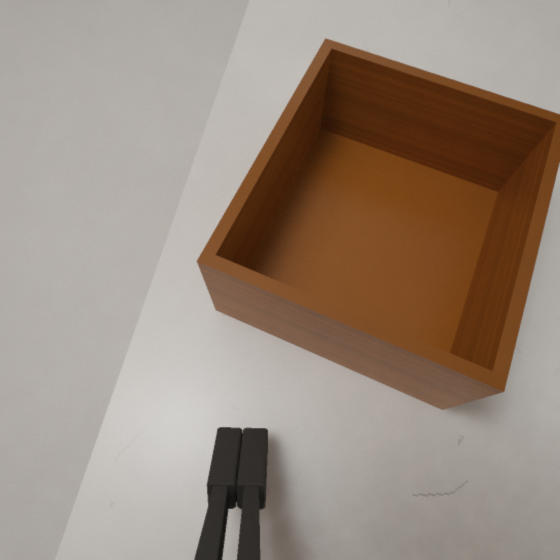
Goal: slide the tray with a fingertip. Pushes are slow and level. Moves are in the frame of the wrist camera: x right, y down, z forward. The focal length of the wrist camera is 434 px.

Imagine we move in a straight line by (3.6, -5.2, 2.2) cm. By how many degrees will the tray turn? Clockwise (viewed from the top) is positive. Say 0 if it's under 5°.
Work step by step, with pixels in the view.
The push goes from (242, 438) to (344, 277).
In the view, it goes mostly up.
The center of mass is at (379, 227). Projected to the push's height, it's at (375, 236).
The push's line passes through the center of mass.
Pushing up, through the center of mass, slides it with almost no turn.
Answer: 0
